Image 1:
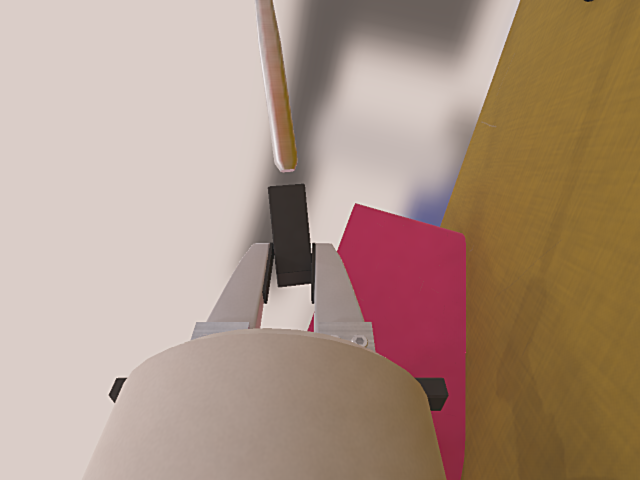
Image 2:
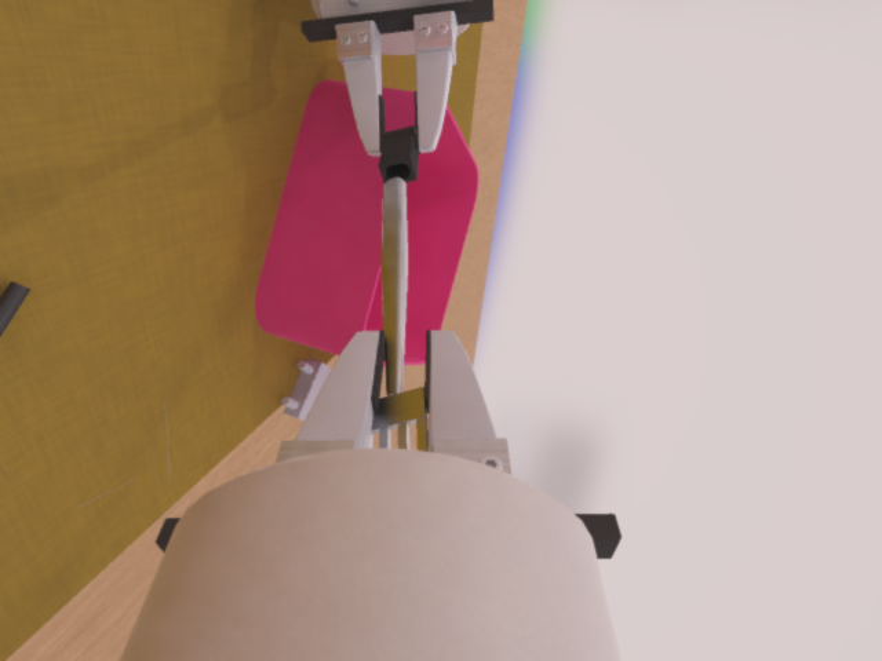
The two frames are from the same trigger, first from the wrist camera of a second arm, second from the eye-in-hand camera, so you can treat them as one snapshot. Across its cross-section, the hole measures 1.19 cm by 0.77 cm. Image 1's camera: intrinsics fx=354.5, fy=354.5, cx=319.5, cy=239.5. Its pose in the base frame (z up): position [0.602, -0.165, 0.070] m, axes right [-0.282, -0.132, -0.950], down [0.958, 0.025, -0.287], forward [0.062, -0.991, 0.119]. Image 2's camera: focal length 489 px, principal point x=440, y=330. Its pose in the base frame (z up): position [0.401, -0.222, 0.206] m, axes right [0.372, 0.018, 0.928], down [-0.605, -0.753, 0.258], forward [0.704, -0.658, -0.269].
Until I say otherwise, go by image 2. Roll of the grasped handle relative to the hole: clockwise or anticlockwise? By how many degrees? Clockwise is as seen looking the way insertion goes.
anticlockwise, 7 deg
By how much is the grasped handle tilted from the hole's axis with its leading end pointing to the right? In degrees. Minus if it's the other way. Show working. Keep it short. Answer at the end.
Leading end at x=394, y=181
50 mm back along its center line: x=394, y=250
If it were straight, that would be at x=385, y=239
The difference has a component of 10.7 px to the right
At about 2.7 px/mm, that's 10.7 / 2.7 = 4.0 mm
Its back end leans asin(4.0 / 50) = 5° that way, so its leading end points to the left
Answer: -5
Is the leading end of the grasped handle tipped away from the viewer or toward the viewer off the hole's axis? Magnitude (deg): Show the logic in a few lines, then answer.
If it were straight, the grasped handle would be seen about 25° from end-on
It's seen about 30° from end-on
Its back end leans 30 - 25 = 5° away from the viewer, so its leading end points toward the viewer
Answer: toward, 5 deg
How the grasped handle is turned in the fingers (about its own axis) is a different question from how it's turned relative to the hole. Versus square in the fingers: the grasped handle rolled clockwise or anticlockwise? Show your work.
Across its leading end, its midline runs from x=388, y=184 to x=400, y=179
Square in the fingers, that would run from x=387, y=181 to x=401, y=181
So it's rolled about 19° anticlockwise
Answer: anticlockwise
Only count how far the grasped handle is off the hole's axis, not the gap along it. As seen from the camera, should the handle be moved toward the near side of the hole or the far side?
near
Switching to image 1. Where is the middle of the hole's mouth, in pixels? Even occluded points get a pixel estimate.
x=286, y=186
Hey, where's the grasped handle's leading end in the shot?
x=287, y=170
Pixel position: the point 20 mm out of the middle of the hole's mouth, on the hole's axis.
x=281, y=140
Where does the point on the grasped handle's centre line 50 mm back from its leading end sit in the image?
x=272, y=62
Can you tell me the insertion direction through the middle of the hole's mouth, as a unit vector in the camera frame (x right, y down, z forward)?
[0.10, 1.00, 0.01]
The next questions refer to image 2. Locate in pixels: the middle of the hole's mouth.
x=397, y=172
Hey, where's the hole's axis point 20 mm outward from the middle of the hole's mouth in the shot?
x=394, y=192
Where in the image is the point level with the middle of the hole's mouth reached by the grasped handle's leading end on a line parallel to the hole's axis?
x=395, y=175
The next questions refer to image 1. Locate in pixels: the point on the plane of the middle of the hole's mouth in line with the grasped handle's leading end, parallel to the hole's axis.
x=289, y=186
